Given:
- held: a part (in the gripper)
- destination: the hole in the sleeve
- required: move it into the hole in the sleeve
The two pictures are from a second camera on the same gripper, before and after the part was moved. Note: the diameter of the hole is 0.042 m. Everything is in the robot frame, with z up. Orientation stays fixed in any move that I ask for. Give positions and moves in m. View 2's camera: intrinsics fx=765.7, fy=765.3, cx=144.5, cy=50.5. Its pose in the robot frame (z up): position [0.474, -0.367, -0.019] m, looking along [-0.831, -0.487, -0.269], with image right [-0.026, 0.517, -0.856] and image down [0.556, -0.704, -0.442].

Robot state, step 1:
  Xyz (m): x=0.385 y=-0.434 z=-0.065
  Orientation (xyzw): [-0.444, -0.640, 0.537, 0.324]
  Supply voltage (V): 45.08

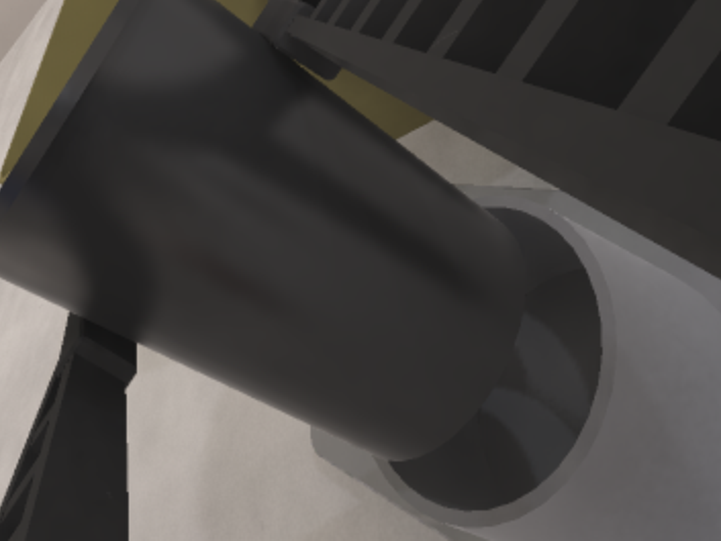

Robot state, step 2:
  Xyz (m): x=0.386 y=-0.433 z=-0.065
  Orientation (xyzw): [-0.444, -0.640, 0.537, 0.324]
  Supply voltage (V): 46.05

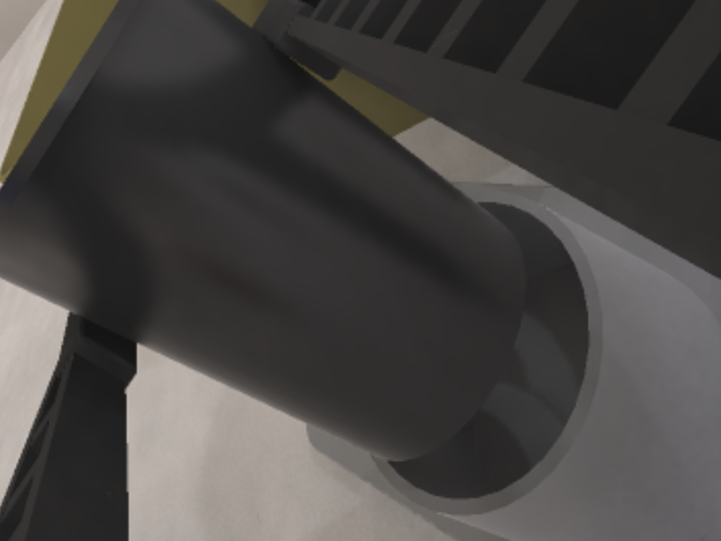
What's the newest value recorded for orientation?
[-0.444, -0.640, 0.537, 0.324]
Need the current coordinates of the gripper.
x=0.386 y=-0.433 z=-0.065
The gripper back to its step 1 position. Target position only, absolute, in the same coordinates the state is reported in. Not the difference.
x=0.385 y=-0.434 z=-0.065
